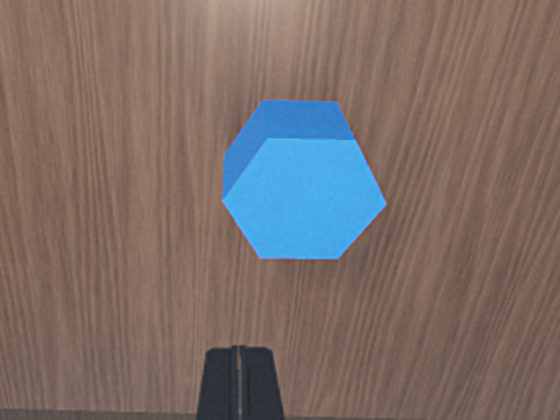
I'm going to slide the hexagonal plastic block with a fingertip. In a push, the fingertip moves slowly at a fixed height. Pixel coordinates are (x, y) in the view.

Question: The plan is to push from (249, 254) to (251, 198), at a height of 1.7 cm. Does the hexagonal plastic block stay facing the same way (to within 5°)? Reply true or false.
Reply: false
